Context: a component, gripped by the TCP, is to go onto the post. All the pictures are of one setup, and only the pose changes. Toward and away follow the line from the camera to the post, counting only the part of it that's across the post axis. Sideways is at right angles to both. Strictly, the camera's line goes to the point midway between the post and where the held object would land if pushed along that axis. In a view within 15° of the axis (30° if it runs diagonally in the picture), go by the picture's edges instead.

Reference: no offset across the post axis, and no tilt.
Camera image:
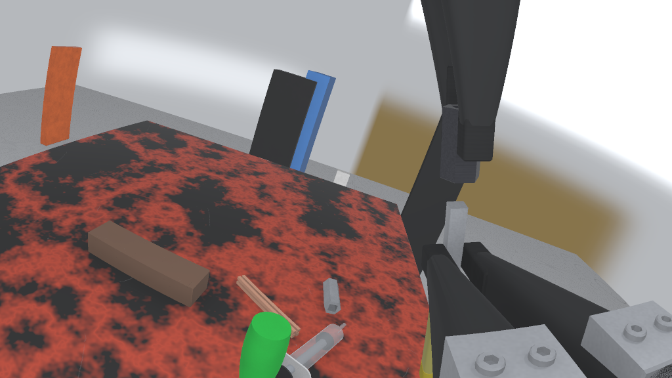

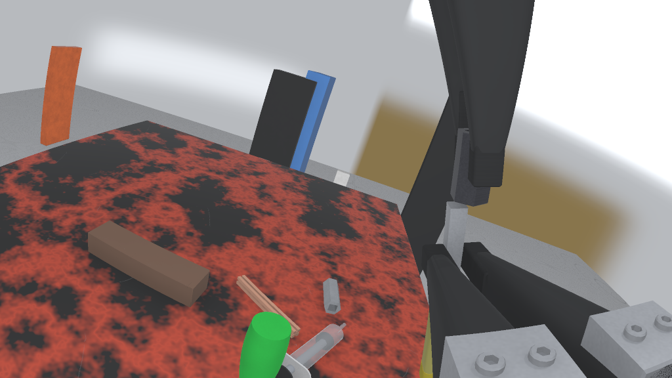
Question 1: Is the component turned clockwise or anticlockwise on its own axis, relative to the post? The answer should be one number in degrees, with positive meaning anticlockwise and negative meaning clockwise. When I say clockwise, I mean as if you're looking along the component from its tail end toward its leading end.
27

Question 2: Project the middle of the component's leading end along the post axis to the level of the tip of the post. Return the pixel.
[468, 204]

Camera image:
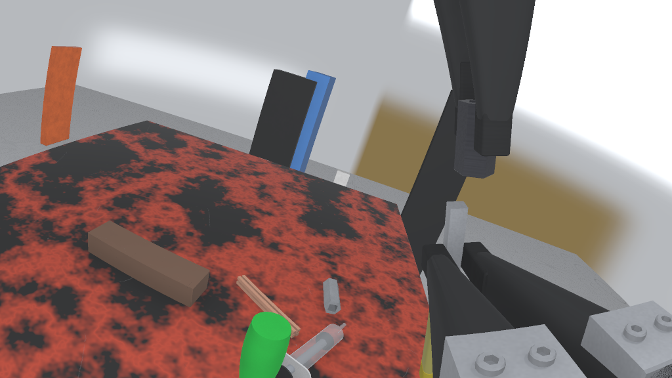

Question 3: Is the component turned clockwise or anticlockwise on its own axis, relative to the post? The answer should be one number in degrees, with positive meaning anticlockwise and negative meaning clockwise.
-20

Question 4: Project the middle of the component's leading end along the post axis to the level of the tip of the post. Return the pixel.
[470, 204]

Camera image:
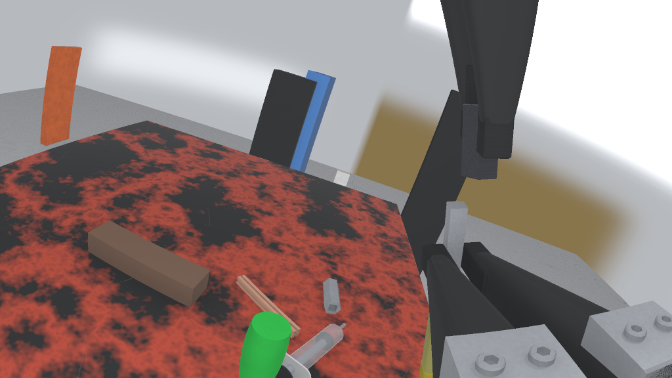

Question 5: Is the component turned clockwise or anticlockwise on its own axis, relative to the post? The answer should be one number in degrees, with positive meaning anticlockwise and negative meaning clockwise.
6

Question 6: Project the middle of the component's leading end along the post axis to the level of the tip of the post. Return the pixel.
[476, 204]

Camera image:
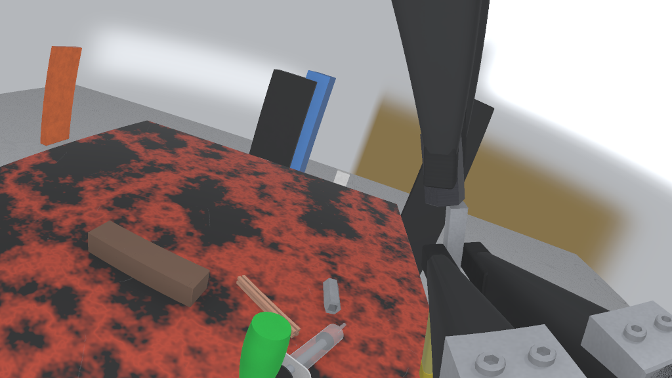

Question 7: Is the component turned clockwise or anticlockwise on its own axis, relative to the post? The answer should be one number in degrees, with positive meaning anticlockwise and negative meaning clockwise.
-3

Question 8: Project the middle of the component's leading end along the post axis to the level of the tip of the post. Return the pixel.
[445, 205]
